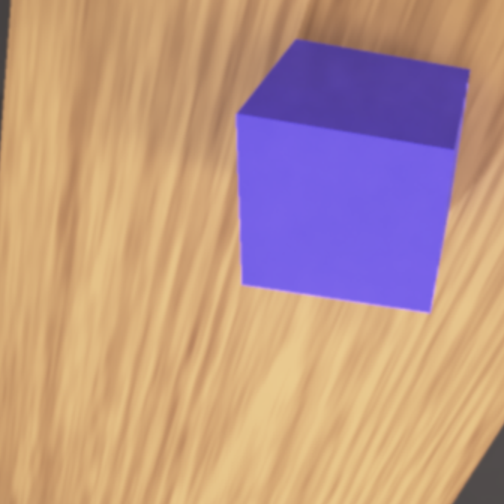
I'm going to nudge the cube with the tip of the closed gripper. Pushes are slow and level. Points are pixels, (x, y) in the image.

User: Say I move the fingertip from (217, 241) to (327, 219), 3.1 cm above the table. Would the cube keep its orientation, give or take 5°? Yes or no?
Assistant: No

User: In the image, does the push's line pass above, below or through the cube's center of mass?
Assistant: Below it

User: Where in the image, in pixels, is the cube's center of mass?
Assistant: (361, 172)

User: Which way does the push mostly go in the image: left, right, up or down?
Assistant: right
